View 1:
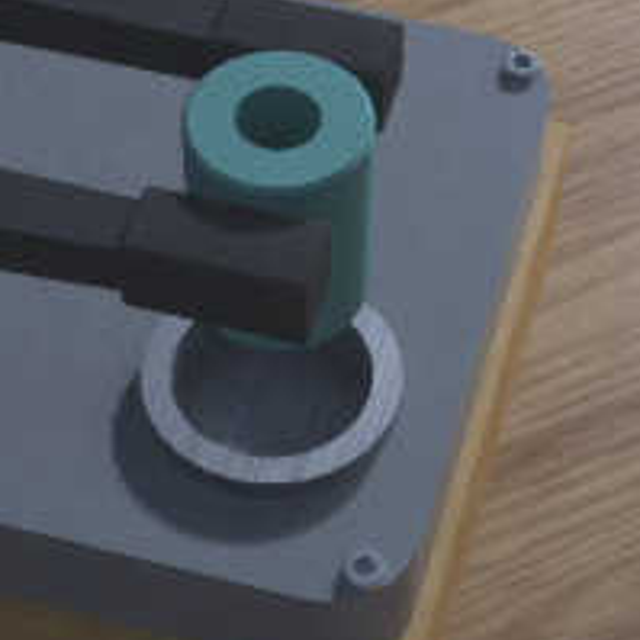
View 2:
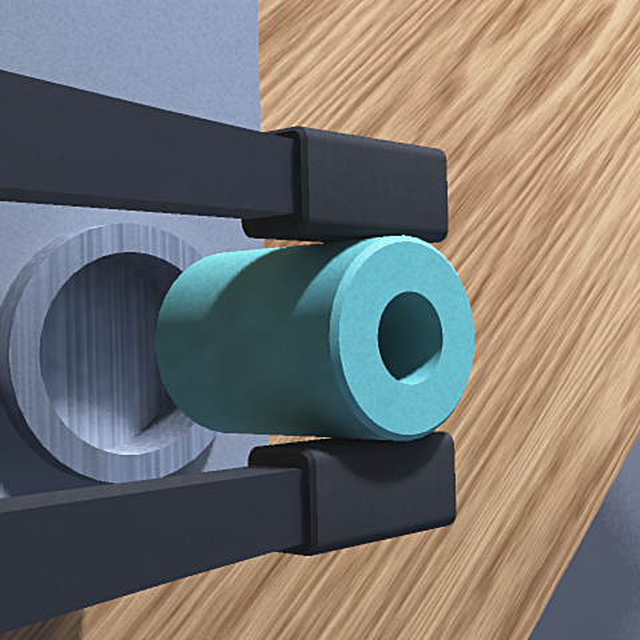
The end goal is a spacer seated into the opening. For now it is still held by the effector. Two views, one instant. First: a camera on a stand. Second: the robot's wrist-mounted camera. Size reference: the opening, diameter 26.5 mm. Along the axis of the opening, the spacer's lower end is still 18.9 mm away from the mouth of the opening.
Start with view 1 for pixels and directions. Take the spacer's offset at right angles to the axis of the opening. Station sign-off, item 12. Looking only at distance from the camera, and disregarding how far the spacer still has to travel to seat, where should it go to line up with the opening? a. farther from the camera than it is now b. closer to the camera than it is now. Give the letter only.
b
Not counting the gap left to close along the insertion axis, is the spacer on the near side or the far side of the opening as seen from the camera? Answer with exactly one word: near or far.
far
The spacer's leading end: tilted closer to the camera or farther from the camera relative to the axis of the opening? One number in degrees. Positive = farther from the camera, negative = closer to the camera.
0
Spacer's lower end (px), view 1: (280, 278)
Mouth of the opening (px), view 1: (272, 372)
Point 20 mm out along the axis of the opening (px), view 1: (270, 277)
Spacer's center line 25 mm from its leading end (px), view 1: (278, 144)
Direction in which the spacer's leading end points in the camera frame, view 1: [-0.03, 0.64, 0.77]
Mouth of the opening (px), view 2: (135, 353)
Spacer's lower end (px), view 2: (234, 342)
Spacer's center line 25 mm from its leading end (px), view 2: (380, 338)
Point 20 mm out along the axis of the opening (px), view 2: (234, 350)
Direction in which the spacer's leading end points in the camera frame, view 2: [-0.81, 0.03, 0.59]
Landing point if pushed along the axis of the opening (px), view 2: (141, 345)
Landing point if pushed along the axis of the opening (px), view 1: (280, 368)
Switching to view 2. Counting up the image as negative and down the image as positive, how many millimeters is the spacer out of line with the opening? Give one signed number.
-1.0 mm
